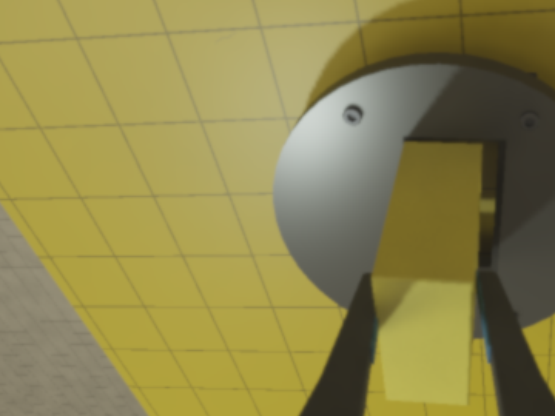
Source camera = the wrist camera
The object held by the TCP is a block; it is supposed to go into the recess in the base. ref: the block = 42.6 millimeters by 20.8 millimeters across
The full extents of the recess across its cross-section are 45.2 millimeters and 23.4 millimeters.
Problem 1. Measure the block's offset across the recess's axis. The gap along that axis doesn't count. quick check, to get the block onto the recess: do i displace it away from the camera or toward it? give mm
away from the camera, 1.9 mm
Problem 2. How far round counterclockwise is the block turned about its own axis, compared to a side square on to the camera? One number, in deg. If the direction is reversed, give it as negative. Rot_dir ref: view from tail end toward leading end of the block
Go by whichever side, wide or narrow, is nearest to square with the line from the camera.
6.6
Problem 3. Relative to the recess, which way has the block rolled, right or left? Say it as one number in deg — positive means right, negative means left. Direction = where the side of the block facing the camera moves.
0.0
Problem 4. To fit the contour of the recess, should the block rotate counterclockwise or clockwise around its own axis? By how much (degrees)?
0.0°
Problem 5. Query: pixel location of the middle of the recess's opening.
(454, 212)
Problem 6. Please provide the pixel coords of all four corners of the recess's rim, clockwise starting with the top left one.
(410, 143), (498, 146), (491, 271), (417, 268)
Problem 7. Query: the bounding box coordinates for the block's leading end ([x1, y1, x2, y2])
[406, 142, 480, 262]
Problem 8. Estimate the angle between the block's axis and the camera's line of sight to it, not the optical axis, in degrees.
37.1°
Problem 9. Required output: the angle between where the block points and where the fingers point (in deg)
17.9°
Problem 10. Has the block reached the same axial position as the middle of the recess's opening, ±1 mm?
yes
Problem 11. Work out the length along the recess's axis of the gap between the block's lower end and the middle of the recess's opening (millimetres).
0.2 mm
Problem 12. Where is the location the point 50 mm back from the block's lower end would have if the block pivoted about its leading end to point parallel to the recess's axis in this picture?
(425, 337)
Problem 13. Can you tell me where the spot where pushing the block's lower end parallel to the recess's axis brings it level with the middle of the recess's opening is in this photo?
(443, 206)
